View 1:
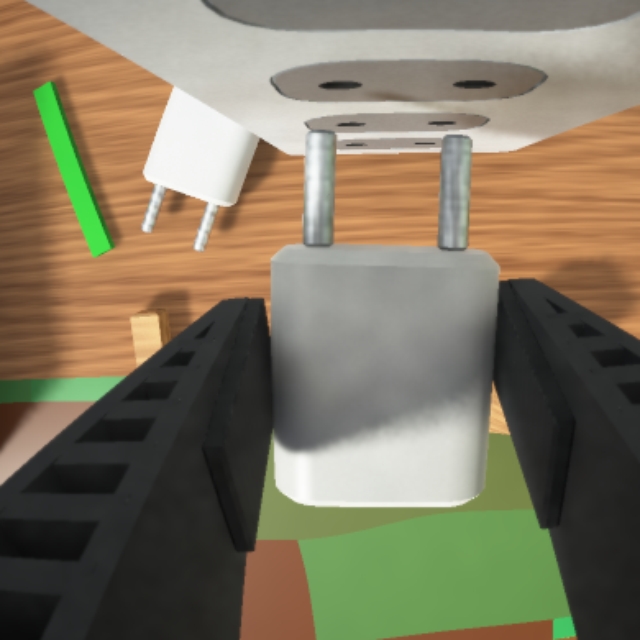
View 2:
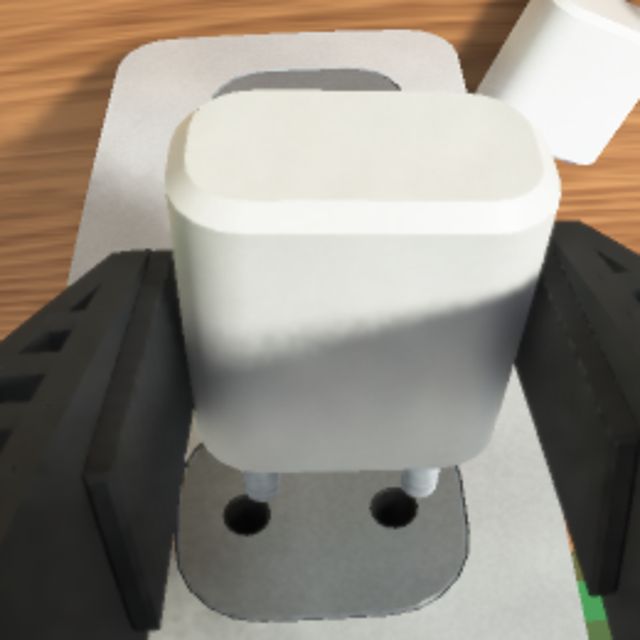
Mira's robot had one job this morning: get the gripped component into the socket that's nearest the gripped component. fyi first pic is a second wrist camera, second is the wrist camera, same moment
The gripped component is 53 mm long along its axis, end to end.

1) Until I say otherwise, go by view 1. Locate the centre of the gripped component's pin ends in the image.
x=389, y=132
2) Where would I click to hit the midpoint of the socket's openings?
x=407, y=84
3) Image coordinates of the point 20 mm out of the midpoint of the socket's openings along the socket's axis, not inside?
x=410, y=223
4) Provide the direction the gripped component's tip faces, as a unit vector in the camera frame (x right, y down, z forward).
[0.04, -0.98, -0.20]
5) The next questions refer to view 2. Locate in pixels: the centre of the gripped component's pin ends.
x=340, y=487
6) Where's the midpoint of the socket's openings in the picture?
x=320, y=511
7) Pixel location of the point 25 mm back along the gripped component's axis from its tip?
x=349, y=359
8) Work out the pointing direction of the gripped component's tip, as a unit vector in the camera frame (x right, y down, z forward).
[-0.09, 0.67, 0.73]
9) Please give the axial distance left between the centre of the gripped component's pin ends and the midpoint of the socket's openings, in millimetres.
7.2
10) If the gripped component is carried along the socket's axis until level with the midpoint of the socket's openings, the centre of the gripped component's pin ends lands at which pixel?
x=341, y=515
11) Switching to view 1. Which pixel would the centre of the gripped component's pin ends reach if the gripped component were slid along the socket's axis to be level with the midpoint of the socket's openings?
x=388, y=83
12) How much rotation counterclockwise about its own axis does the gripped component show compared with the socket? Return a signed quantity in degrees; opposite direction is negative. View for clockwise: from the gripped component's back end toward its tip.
0
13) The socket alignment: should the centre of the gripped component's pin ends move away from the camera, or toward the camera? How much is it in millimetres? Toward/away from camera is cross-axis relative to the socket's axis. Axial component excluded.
0.8 mm away
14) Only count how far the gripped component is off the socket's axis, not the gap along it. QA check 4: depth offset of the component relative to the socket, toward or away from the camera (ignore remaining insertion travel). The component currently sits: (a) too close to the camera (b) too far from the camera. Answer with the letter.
a
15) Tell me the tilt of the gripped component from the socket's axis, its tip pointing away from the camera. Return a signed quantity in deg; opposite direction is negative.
0
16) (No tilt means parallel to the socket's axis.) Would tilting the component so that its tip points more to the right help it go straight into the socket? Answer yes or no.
no
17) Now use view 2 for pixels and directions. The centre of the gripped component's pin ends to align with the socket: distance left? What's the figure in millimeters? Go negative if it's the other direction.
2.7
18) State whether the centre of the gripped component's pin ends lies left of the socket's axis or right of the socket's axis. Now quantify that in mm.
2.7 mm right
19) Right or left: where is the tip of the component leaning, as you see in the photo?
left
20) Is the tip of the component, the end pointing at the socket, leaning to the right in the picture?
No
